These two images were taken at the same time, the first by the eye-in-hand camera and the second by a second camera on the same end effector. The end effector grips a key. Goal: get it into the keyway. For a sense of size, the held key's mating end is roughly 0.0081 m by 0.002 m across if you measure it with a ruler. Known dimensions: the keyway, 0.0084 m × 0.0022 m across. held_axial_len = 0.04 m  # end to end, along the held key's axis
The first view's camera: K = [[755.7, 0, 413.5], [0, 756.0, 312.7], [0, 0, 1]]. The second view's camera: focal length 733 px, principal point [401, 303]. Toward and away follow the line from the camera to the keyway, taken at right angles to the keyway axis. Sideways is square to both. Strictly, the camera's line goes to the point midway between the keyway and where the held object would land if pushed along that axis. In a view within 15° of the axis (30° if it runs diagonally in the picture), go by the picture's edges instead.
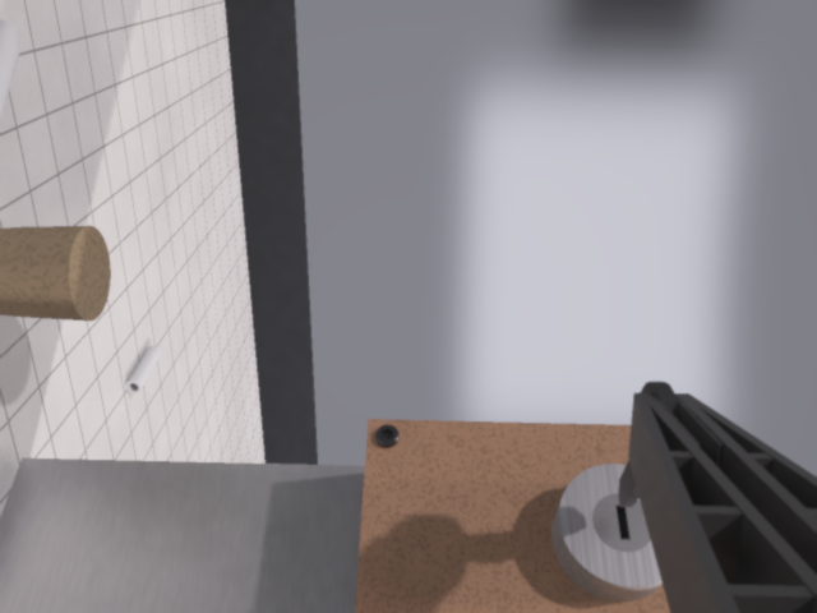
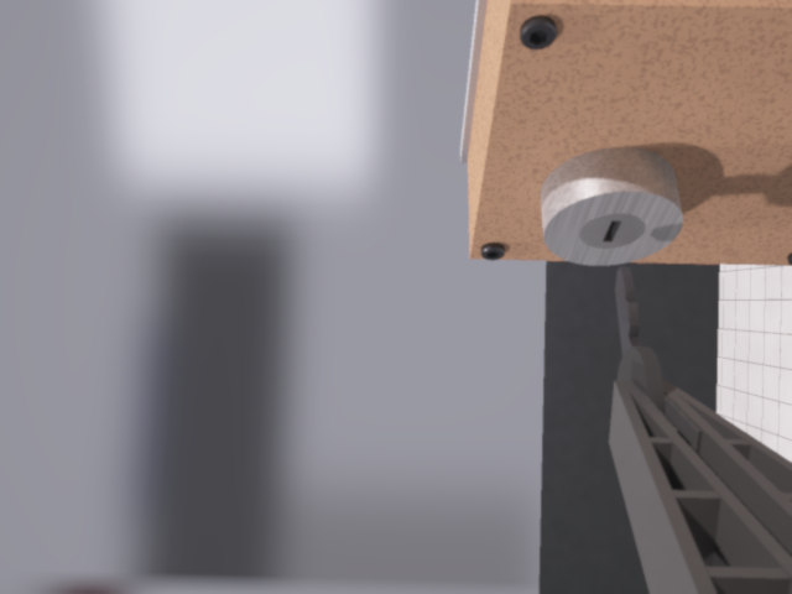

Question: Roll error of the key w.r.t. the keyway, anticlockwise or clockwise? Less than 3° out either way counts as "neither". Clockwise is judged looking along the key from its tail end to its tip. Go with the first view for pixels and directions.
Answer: neither

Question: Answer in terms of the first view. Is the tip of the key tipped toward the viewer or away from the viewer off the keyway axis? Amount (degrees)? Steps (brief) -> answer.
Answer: Tip at [623, 502]
30 mm back along its center line: [657, 435]
If it were straight, that would be at [658, 440]
The difference has a component of 4.1 px away from the viewer
At about 4.37 px/mm, that's 4.1 / 4.37 = 0.9 mm
Its tail end leans asin(0.9 / 30) = 2° that way, so its tip points toward the viewer
Answer: 2° toward

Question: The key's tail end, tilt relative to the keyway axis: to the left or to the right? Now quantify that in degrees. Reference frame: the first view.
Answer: 1° left

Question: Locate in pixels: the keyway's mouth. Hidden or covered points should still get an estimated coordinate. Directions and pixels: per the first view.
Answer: [622, 522]

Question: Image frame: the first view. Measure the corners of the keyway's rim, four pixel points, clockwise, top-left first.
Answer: [615, 505], [625, 505], [630, 539], [620, 539]

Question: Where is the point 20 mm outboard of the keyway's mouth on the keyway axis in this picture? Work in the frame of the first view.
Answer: [644, 487]

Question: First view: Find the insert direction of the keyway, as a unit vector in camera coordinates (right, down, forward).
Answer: [0.00, 0.60, 0.80]

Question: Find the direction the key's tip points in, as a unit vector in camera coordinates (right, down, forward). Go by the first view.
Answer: [0.00, 0.63, 0.78]

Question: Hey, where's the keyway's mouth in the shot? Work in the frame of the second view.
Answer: [612, 231]

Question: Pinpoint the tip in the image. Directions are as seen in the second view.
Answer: [623, 269]

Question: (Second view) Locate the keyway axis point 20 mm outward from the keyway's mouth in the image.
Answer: [622, 312]

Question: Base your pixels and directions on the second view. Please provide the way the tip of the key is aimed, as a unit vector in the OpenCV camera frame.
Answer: [0.02, -0.90, 0.43]

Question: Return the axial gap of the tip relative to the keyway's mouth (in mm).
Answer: 9.0

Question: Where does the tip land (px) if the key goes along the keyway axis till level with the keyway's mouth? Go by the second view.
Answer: [618, 234]

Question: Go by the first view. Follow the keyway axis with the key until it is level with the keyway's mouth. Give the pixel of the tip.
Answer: [614, 517]

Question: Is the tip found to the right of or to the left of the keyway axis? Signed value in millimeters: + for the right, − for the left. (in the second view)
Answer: 1.3

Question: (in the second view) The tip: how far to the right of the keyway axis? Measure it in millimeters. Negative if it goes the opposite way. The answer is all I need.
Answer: 1.3
